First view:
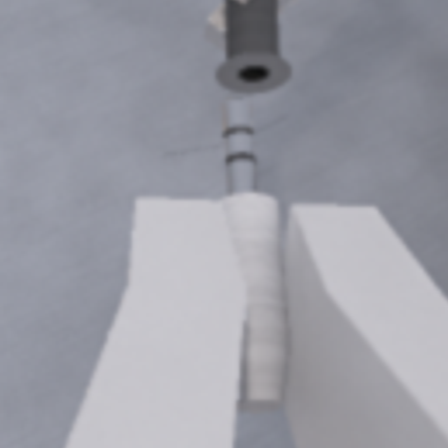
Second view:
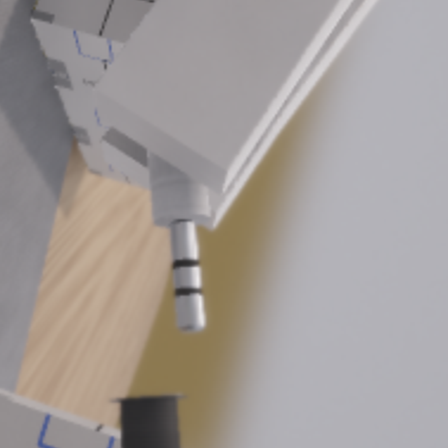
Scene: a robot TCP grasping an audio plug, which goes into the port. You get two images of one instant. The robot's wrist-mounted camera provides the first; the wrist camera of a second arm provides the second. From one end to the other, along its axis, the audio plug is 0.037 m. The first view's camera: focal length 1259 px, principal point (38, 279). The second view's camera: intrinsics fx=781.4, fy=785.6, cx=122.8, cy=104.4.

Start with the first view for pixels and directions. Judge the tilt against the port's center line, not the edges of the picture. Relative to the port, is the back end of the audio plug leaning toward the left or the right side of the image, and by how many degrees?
Toward the right side, 1.9 degrees

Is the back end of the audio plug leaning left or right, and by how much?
Right, 1.9°

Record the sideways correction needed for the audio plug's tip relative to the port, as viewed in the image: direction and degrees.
Right, 1.9°

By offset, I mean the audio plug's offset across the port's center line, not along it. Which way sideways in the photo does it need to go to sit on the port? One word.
right

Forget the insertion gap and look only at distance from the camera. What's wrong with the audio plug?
Too close to the camera.

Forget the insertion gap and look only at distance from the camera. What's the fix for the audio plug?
Move it away from the camera.

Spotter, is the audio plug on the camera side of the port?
Yes
